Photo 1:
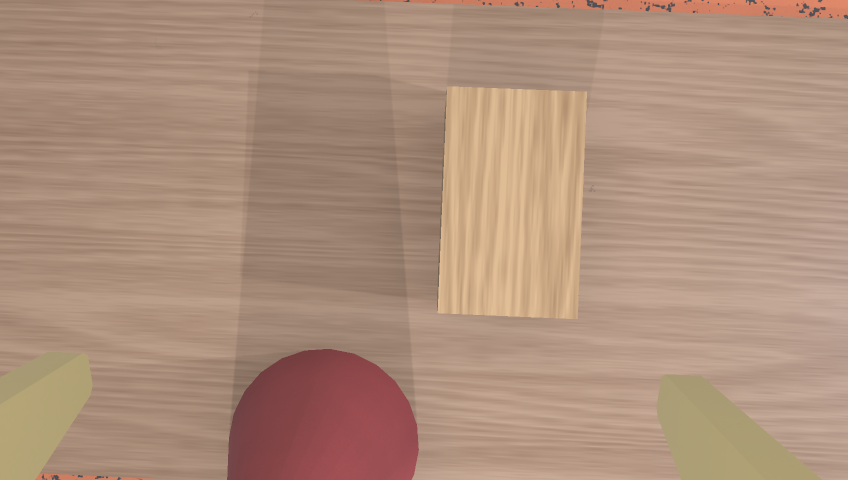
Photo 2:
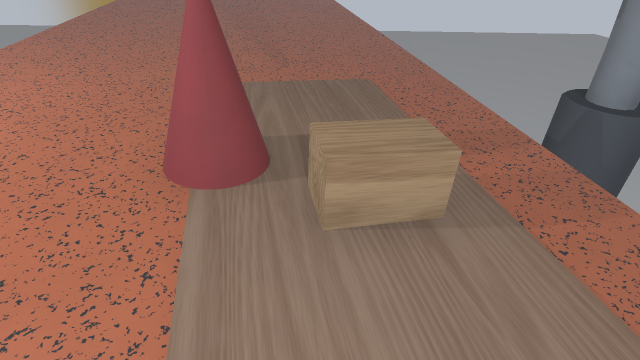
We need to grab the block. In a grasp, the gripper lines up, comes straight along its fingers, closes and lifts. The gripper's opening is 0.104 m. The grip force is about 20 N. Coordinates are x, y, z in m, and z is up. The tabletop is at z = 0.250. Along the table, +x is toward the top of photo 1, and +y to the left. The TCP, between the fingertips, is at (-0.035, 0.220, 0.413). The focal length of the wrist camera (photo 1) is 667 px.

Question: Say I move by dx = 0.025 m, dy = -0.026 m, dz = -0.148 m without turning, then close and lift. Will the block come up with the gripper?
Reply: Yes

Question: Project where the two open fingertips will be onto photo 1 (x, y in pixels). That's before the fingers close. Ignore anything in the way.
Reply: (341, 239) and (598, 248)
